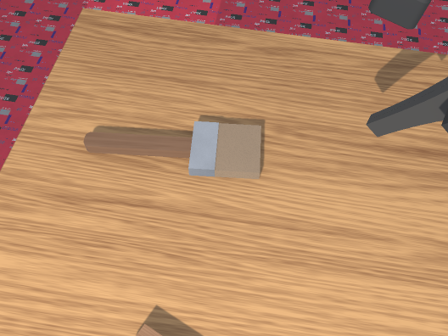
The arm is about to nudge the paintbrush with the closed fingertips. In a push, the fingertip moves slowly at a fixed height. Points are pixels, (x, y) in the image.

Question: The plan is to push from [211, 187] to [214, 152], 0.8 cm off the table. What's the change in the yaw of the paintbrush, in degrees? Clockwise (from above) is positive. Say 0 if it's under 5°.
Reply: -15
